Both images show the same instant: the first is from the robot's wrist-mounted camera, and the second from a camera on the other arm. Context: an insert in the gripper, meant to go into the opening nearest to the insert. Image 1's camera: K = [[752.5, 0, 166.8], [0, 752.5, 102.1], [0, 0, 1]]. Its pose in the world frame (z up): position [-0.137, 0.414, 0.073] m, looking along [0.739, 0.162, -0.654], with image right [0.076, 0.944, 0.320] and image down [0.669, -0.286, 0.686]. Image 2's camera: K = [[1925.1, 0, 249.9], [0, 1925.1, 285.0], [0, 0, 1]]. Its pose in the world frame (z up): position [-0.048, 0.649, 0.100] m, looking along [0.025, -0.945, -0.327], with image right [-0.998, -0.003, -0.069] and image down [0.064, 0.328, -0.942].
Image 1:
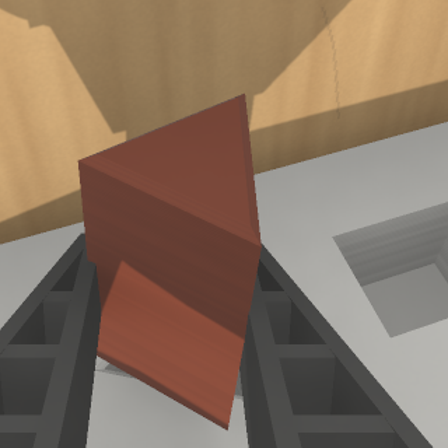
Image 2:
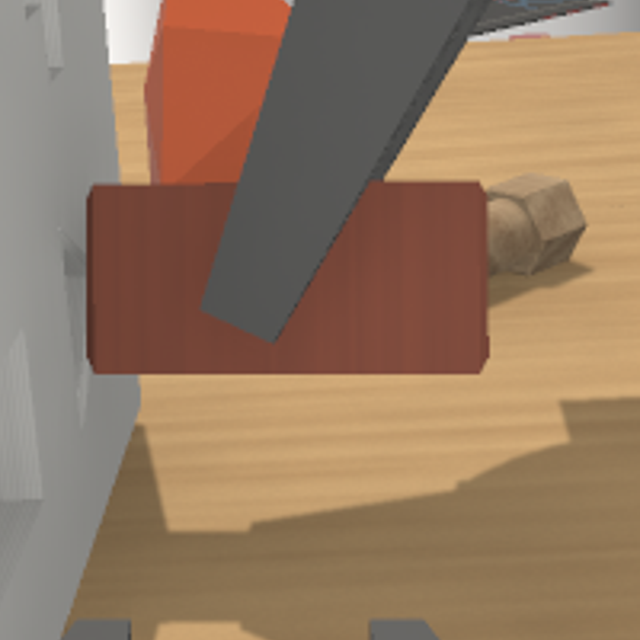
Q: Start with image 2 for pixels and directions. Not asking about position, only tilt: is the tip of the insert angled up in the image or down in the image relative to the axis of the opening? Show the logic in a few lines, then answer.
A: Tip at (95, 278)
30 mm back along its center line: (337, 277)
If it were straight, that would be at (337, 269)
The difference has a component of 8.3 px down in the image
At about 8.2 px/mm, that's 8.3 / 8.2 = 1.0 mm
Its back end leans asin(1.0 / 30) = 2° that way, so its tip points up in the image
=> up

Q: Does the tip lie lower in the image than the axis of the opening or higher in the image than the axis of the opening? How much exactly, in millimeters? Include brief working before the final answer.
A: Tip at (95, 278), opening at (81, 312)
Gap along the axis ≈ 1.7 mm
Pushed straight in, it lands at (81, 279)
Its miss has a component of 33.3 px up in the image
Scale that way ≈ 8.1 px/mm
Offset = 33.3 / 8.1 = 4.1 mm
=> higher, 4.1 mm

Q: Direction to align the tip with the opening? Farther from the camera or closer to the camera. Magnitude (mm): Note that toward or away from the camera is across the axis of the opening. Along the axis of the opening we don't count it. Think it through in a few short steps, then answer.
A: Image 2: tip at (95, 278), opening at (81, 312)
Image 1: tip at (181, 360), opening at (186, 340)
Let g be the gap along the axis, d the offset away from image 2's camera, and s the offset downward in image 2
s ≈ -4.1 mm
In image 2 it looks 1.8 mm out along the axis: 0.98 g + 0.19 d = 1.8
In image 1 it looks -0.7 mm across the axis (right is positive): -1.0 d - 0.04 s = -0.7
Solving: g = 1.7 mm, d = 0.9 mm
=> closer, 0.9 mm

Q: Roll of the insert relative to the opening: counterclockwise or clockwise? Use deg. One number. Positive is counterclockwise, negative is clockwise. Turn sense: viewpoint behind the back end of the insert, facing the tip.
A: -19

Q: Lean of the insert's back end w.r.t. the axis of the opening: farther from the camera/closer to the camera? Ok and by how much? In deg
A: closer, 1 degree
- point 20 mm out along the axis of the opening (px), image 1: (188, 275)
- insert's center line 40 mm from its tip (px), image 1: (191, 201)
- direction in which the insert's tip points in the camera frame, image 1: [-0.02, 0.71, 0.70]
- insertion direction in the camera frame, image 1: [0.00, 0.69, 0.72]
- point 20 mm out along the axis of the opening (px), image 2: (243, 306)
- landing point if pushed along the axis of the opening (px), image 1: (181, 364)
